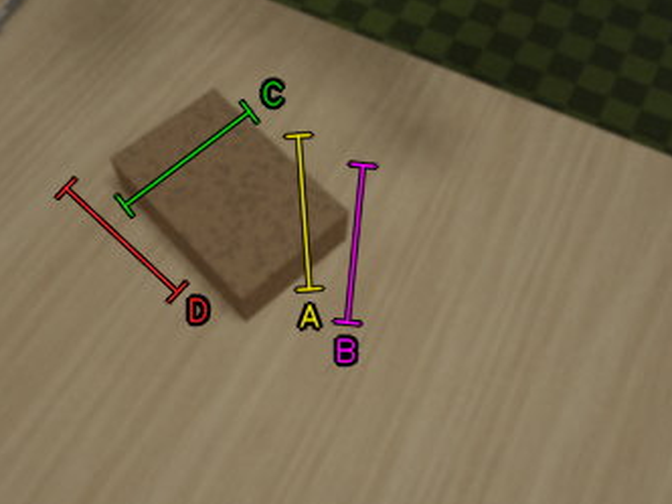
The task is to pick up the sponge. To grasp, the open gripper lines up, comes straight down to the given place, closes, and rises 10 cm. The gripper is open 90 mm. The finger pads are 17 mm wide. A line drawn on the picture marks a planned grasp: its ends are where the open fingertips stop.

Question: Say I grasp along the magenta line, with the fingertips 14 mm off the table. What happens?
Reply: It slips out as the fingers close.
